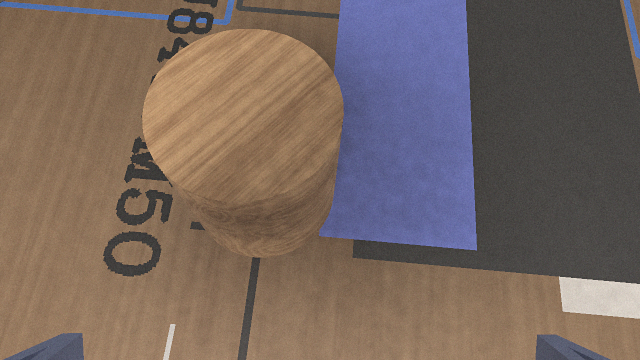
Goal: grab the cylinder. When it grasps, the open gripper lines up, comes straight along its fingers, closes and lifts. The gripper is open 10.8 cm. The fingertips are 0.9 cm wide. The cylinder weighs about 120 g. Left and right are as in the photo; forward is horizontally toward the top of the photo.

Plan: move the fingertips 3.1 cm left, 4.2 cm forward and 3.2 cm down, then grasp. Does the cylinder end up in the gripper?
No
